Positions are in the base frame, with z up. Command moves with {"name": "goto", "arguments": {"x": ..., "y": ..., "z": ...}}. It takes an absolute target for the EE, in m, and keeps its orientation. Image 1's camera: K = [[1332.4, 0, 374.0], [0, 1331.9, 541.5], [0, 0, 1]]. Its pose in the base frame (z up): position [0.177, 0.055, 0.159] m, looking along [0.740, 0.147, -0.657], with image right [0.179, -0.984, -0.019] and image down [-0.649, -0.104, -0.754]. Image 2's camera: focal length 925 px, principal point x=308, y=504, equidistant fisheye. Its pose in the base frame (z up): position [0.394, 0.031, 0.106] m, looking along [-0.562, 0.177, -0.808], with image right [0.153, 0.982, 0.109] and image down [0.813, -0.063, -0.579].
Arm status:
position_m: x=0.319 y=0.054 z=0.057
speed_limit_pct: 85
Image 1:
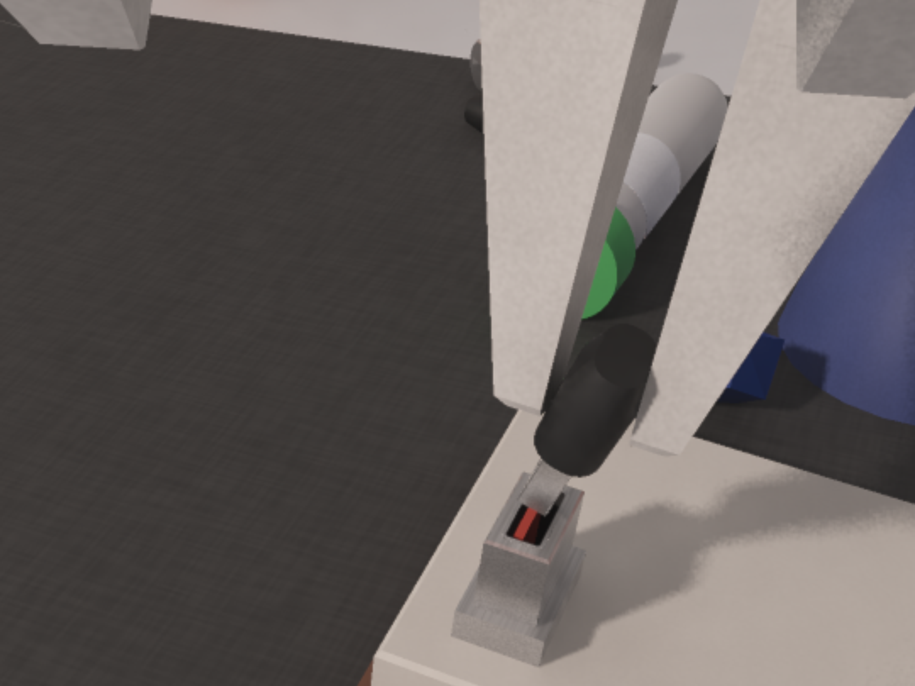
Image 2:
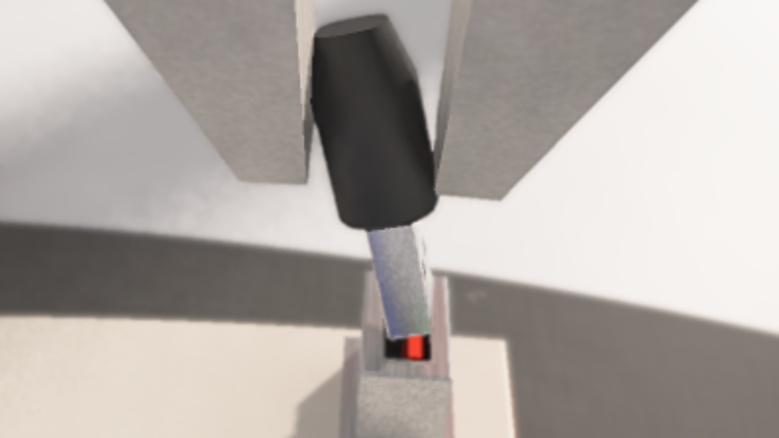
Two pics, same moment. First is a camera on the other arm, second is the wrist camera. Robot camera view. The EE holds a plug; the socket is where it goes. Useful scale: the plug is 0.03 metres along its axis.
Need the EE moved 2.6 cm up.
{"name": "goto", "arguments": {"x": 0.319, "y": 0.054, "z": 0.083}}

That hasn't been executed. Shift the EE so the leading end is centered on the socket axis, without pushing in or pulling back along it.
{"name": "goto", "arguments": {"x": 0.316, "y": 0.055, "z": 0.057}}
